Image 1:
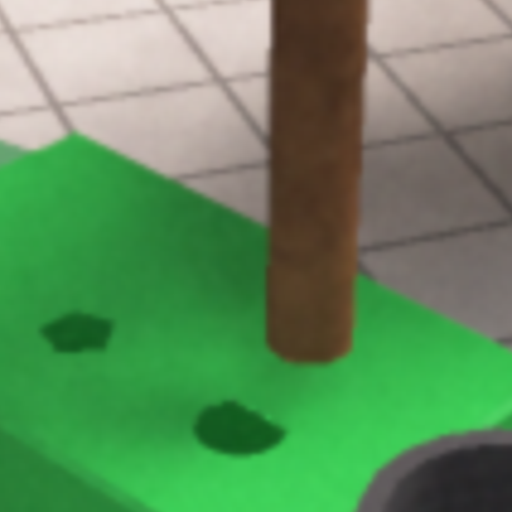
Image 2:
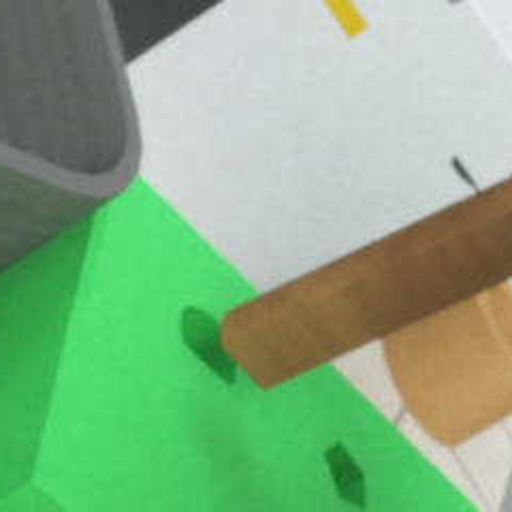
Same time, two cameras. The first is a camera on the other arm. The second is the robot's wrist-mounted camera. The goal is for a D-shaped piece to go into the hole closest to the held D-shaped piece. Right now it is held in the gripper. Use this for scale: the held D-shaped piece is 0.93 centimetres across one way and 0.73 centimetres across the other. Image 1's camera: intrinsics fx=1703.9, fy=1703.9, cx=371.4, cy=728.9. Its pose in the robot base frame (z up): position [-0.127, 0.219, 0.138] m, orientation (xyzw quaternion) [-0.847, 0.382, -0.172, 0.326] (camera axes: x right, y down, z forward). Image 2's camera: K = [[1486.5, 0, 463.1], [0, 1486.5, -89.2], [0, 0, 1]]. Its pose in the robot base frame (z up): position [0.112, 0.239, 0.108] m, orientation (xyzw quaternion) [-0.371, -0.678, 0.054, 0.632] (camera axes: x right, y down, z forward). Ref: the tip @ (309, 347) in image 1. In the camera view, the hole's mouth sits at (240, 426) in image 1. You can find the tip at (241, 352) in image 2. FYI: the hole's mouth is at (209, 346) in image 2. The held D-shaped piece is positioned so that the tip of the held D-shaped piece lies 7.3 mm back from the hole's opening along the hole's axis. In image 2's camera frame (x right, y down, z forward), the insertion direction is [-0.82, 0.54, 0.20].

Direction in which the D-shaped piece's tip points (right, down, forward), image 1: [-0.05, 0.76, 0.65]
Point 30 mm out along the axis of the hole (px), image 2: (426, 211)
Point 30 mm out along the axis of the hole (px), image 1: (236, 170)
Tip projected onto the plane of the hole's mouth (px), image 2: (188, 385)
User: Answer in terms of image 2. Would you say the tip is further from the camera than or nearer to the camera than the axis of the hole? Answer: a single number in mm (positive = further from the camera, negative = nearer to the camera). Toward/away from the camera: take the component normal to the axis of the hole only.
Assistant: -8.2
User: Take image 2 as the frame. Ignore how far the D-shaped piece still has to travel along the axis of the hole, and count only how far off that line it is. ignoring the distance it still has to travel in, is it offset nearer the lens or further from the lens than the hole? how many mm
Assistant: nearer the lens, 8.2 mm
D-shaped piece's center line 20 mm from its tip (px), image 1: (314, 165)
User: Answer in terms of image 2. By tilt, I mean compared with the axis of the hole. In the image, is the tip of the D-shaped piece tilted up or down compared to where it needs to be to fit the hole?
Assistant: up
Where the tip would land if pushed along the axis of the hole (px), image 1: (308, 403)
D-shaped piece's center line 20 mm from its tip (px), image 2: (401, 278)
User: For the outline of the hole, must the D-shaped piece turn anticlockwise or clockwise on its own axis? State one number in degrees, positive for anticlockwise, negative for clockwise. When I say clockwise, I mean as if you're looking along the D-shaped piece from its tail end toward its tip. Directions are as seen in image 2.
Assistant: 0
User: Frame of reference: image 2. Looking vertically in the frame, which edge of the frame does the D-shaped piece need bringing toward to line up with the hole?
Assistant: The top edge
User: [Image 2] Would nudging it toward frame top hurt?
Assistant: No
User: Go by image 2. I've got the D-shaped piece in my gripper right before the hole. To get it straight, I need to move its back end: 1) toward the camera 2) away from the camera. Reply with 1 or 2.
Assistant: 2
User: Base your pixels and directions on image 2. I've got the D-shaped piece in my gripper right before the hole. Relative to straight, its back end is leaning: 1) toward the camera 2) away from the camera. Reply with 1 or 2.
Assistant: 1
